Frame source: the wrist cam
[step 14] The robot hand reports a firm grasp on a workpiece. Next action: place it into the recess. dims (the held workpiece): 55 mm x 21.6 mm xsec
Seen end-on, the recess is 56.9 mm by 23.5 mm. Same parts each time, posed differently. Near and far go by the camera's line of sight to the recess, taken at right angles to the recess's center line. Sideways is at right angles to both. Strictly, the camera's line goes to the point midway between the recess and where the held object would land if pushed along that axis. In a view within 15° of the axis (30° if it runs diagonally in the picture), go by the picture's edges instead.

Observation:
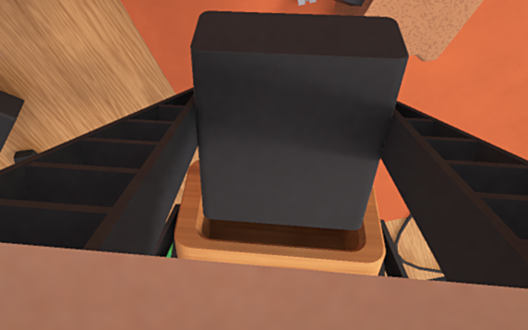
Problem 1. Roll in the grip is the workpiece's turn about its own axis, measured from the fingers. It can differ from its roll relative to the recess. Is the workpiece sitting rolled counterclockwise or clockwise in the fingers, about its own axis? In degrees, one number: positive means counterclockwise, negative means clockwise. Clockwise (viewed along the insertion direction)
0
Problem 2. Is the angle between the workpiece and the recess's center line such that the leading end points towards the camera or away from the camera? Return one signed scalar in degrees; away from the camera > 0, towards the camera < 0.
0
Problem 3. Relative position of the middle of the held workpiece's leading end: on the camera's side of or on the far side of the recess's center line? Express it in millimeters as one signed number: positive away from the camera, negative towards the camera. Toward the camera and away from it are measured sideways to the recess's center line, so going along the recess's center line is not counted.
0.0
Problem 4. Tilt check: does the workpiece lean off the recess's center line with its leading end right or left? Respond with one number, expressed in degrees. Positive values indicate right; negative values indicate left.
0
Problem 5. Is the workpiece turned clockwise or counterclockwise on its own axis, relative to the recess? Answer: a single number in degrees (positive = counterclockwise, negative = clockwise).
0
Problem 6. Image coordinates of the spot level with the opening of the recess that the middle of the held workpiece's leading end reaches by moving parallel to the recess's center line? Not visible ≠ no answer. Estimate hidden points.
(279, 214)

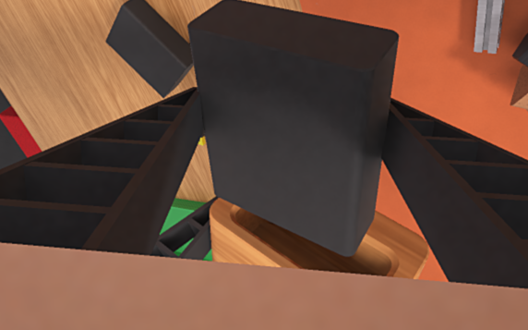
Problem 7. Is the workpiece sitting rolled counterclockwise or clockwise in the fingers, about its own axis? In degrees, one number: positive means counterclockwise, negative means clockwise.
-29
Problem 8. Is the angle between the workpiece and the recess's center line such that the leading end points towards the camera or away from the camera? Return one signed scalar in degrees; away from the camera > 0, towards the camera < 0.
-2
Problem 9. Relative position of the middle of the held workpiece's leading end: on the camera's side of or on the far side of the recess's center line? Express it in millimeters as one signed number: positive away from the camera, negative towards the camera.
1.9
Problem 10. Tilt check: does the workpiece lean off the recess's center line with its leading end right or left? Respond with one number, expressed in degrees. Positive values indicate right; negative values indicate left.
5
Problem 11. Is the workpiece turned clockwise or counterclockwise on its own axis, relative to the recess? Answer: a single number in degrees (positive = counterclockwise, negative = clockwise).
6
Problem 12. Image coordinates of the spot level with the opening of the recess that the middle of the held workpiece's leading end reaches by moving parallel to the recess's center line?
(287, 226)

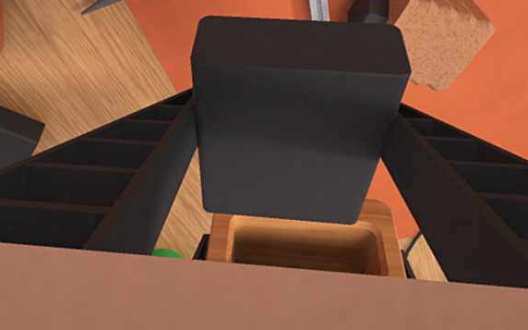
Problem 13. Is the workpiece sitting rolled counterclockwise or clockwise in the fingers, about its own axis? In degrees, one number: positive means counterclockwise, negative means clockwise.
0
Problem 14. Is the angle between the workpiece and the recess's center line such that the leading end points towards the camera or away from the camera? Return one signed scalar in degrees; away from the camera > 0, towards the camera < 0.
7
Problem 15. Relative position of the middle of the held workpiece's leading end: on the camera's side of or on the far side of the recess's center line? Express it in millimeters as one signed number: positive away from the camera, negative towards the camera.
2.9
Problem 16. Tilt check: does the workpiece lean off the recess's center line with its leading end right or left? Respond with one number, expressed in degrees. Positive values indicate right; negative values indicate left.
-2
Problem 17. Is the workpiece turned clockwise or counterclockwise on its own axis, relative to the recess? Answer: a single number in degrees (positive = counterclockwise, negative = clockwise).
0
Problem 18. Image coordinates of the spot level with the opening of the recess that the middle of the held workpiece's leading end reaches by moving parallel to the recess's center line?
(275, 234)

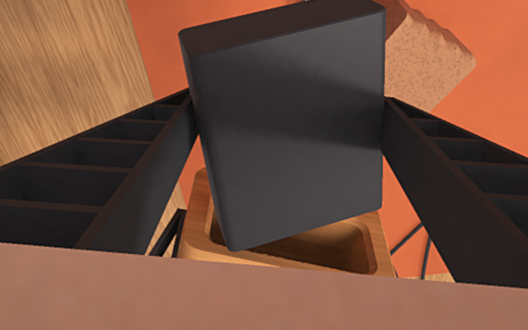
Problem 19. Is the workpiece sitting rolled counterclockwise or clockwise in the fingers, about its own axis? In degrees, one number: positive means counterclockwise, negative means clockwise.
20
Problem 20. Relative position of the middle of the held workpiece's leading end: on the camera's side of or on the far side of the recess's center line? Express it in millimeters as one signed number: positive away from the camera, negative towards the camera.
0.1
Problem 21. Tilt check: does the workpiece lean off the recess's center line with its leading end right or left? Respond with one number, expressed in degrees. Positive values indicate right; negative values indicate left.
19
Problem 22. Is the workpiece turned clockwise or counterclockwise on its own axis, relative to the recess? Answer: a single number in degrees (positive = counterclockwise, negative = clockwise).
19
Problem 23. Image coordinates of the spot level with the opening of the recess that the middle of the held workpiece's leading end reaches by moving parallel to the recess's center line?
(290, 229)

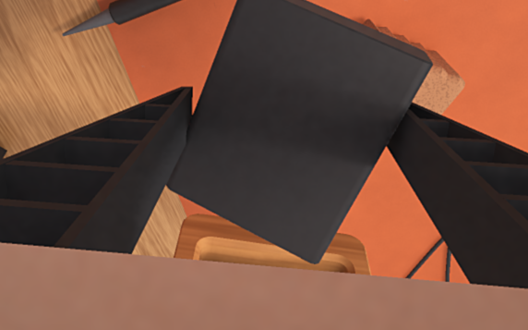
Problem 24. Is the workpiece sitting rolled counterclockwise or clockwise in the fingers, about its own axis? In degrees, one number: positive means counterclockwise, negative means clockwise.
-11
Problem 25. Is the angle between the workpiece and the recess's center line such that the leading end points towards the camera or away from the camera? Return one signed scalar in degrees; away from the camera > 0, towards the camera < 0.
-10
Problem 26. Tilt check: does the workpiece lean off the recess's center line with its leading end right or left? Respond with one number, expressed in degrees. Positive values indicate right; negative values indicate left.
-14
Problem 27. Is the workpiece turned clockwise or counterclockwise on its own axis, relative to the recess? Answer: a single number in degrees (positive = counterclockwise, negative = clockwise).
-13
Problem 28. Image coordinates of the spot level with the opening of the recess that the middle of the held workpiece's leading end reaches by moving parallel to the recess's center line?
(237, 269)

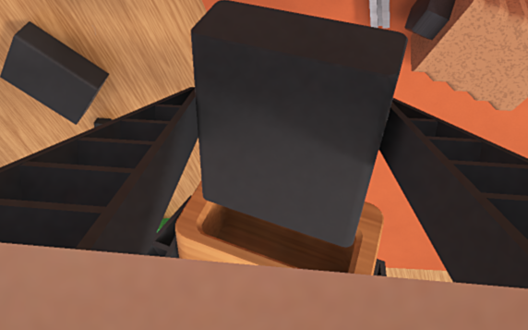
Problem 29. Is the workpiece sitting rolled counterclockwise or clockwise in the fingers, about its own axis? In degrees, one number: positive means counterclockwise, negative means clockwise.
-17
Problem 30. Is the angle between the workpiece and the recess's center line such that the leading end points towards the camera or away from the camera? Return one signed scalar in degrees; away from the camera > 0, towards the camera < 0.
0
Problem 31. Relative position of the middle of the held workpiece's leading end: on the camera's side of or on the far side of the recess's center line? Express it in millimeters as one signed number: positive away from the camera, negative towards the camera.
0.6
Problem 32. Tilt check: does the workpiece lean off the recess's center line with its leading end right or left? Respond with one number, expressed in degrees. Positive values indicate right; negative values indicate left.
0
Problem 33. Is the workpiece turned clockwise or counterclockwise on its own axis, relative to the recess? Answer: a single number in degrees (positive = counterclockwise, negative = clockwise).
0
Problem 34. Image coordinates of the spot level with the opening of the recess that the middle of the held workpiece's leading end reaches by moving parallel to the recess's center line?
(278, 227)

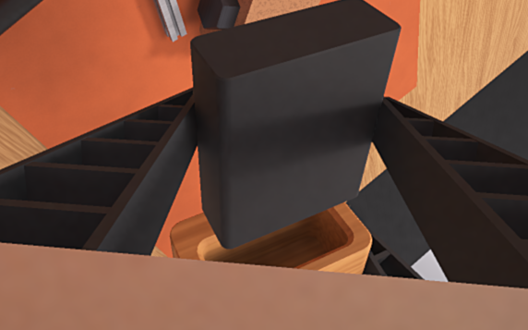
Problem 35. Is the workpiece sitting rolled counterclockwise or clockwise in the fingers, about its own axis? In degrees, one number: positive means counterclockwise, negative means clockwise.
31
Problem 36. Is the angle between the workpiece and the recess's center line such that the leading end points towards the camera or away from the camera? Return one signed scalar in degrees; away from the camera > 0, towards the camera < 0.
0
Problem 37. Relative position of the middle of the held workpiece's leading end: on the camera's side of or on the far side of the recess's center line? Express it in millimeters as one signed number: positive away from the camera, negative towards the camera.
-0.4
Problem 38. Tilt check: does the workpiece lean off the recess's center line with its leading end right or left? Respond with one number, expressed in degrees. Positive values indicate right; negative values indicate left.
0
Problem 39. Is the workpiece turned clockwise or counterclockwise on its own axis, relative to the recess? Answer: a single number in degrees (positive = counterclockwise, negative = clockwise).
0
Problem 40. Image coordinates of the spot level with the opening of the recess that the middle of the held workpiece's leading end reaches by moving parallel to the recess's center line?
(276, 243)

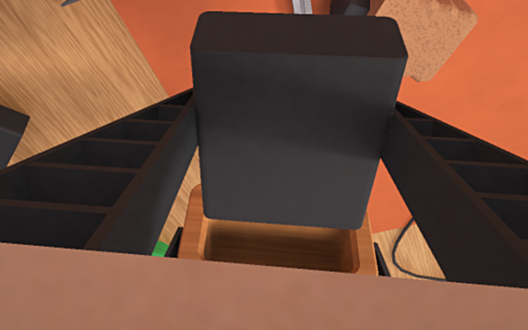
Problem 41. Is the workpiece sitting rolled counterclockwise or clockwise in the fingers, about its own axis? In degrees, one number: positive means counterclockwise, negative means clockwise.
0
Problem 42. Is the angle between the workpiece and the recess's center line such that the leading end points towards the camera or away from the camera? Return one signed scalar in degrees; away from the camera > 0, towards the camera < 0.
0
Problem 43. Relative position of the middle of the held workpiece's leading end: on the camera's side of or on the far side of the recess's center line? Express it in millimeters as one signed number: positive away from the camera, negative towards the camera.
0.8
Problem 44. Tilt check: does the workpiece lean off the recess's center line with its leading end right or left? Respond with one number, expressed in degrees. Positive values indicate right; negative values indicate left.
0
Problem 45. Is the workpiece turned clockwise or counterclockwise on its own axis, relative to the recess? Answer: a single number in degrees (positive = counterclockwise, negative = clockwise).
0
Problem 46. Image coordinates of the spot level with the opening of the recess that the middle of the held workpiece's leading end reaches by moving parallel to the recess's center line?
(278, 236)
